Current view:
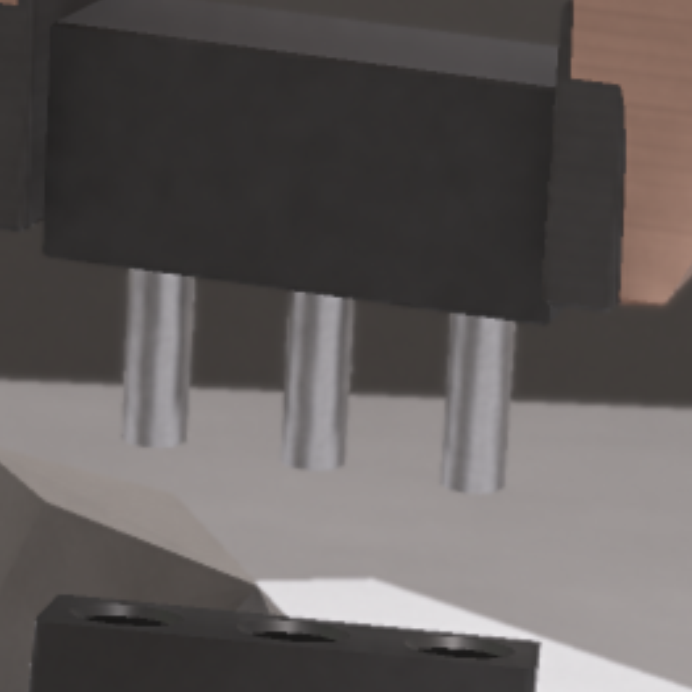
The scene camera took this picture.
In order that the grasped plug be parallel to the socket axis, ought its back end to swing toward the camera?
No
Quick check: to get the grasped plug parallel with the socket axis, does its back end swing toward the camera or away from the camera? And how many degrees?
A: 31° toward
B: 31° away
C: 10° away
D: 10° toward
C
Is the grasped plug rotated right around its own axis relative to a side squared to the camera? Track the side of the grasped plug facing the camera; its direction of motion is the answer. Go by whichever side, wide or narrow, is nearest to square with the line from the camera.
No
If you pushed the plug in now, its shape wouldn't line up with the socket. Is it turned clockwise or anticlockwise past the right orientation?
It's turned clockwise past it.
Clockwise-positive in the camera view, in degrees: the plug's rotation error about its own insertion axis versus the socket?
12°
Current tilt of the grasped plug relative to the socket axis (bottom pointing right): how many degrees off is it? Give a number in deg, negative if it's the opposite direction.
3
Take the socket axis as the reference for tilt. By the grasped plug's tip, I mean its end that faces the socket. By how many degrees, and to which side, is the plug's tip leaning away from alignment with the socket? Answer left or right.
3 degrees, right
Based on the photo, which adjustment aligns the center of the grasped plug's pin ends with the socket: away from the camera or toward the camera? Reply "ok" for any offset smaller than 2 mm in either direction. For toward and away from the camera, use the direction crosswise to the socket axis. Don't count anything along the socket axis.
ok
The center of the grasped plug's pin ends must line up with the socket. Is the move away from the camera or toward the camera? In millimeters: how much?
1.2 mm toward
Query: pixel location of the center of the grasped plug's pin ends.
[312, 460]
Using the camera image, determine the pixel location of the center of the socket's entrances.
[294, 631]
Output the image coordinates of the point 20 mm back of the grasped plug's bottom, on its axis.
[327, 195]
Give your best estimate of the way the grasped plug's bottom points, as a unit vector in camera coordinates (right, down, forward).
[-0.10, 0.96, 0.26]
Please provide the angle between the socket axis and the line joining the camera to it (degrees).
80
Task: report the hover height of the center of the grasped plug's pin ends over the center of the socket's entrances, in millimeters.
12.4
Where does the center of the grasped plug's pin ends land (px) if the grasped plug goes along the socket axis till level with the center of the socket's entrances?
[295, 628]
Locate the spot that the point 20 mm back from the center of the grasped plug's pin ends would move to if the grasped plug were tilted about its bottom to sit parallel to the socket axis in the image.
[340, 187]
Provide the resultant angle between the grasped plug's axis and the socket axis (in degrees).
11
